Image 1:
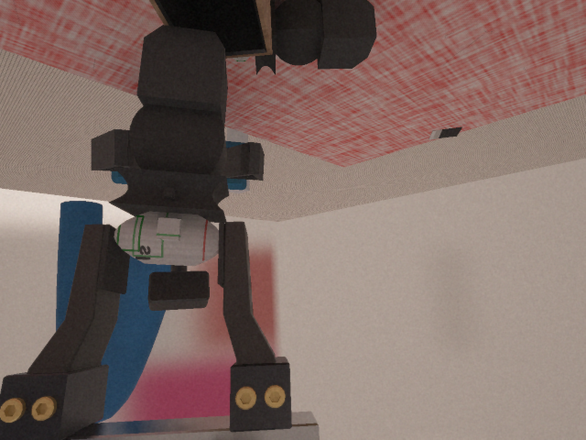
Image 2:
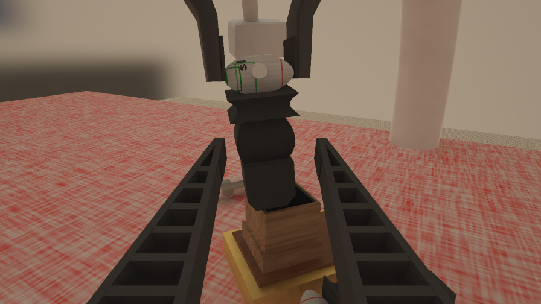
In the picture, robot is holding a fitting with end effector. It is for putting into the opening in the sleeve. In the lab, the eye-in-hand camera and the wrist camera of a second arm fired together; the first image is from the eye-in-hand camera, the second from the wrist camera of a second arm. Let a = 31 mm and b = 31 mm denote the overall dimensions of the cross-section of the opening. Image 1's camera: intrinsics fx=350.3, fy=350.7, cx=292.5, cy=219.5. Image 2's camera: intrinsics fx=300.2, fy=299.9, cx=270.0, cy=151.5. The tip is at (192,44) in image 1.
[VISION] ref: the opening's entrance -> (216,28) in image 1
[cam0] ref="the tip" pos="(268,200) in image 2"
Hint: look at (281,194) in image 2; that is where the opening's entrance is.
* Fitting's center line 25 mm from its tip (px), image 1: (186,105)
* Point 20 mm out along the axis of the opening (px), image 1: (217,77)
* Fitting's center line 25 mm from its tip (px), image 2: (265,163)
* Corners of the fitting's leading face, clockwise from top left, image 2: (252,195), (280,190), (287,205), (256,210)
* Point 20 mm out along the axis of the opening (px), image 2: (282,165)
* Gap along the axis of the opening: 0.0012 m
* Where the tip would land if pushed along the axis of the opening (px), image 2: (268,202)
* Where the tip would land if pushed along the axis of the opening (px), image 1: (192,41)
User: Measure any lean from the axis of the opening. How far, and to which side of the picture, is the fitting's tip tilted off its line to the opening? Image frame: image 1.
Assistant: 5° to the right
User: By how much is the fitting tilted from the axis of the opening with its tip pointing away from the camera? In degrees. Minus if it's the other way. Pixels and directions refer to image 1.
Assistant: -2
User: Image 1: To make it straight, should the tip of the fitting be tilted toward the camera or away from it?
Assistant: The tip should be tilted 2° away from the camera.
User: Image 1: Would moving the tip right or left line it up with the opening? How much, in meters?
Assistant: Right, 0.0088 m
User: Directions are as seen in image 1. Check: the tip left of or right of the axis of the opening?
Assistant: Left
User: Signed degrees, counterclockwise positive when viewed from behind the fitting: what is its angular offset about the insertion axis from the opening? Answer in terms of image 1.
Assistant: -12
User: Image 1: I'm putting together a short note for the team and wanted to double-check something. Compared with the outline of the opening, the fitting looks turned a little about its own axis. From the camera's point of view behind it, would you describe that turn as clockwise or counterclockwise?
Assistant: Clockwise
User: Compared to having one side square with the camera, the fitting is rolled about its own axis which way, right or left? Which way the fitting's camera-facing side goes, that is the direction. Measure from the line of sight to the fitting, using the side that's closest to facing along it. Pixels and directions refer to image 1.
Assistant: Left
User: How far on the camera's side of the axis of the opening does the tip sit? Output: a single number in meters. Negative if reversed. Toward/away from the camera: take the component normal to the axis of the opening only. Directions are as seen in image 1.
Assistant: -0.0092
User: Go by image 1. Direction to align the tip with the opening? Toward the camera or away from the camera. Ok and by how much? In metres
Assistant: Toward, 0.0092 m
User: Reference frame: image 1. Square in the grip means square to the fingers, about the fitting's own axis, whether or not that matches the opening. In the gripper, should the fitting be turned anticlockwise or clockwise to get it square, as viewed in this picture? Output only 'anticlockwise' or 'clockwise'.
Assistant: anticlockwise
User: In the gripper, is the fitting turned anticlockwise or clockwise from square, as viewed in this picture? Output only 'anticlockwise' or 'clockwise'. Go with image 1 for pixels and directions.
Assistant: clockwise
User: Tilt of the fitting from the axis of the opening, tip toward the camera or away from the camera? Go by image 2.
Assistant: Away
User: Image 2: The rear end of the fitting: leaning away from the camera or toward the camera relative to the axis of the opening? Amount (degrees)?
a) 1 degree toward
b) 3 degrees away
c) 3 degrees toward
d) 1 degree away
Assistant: c
